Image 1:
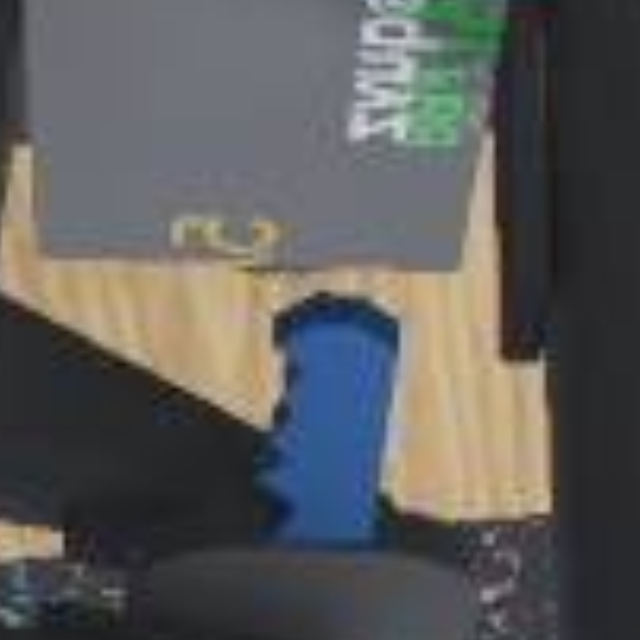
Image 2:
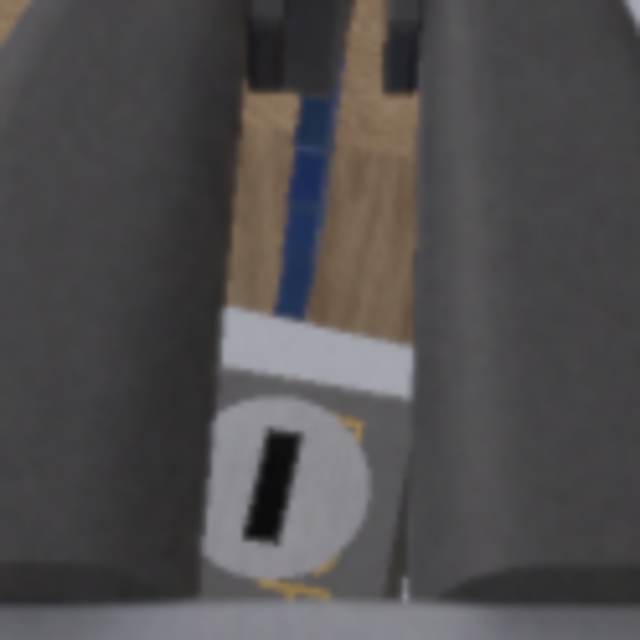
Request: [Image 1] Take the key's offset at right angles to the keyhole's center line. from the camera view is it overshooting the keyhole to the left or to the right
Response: to the right

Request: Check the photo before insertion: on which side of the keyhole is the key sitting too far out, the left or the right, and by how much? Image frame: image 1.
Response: The right, 4 mm

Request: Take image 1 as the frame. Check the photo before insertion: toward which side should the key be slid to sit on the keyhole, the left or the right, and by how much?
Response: The left, 4 mm
